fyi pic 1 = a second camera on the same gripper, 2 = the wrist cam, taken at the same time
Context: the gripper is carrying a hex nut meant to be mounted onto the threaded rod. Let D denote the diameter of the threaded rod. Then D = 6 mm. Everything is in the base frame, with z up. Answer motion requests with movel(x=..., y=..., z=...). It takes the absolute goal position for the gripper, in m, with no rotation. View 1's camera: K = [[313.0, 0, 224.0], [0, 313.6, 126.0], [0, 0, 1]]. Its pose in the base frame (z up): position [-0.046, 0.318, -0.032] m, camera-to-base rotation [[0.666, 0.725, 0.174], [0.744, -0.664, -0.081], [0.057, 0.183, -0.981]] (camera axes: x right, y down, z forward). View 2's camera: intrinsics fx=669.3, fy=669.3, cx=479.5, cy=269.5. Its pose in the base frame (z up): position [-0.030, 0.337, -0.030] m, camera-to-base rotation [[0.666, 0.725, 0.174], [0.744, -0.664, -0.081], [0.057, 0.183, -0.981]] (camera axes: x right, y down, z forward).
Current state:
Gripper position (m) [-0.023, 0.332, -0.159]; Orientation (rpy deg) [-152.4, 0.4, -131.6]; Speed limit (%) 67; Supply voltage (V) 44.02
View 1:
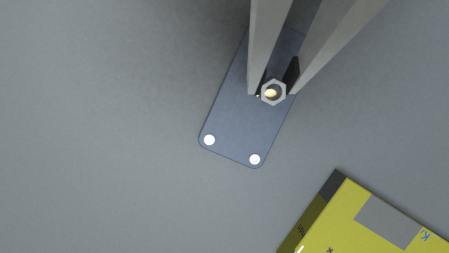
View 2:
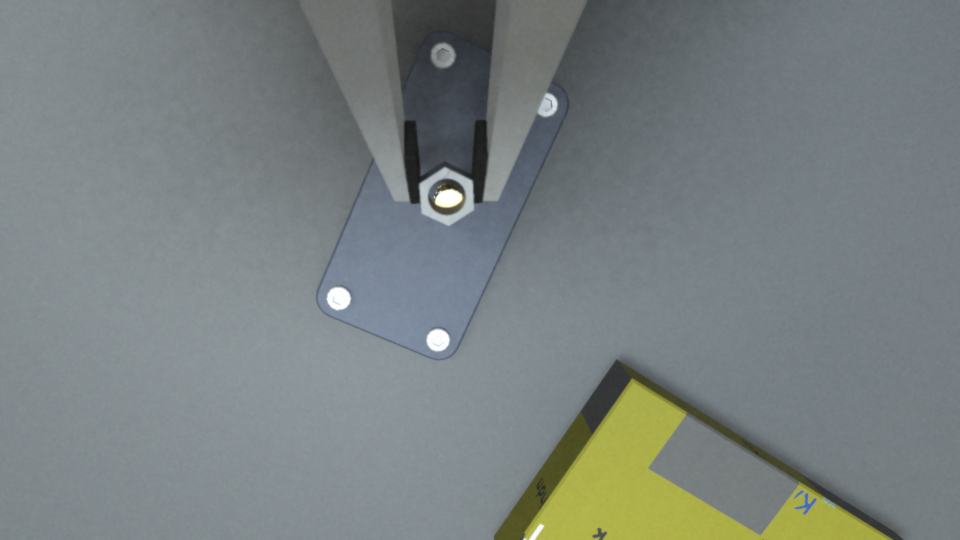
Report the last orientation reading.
[-152.4, 0.4, -131.6]
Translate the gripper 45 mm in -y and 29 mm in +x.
movel(x=0.006, y=0.287, z=-0.159)
